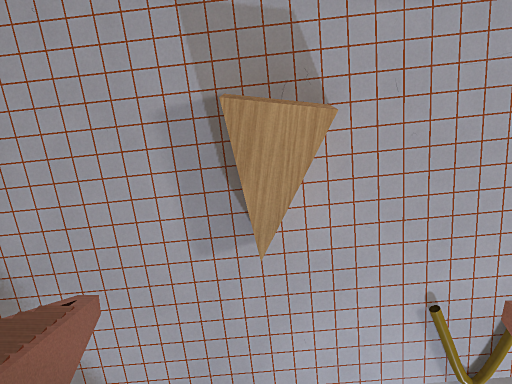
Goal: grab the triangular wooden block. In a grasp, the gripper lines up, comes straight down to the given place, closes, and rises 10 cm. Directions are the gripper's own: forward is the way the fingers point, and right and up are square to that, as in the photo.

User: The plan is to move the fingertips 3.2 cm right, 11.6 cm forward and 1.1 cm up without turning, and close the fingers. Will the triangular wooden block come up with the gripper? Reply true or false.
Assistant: false
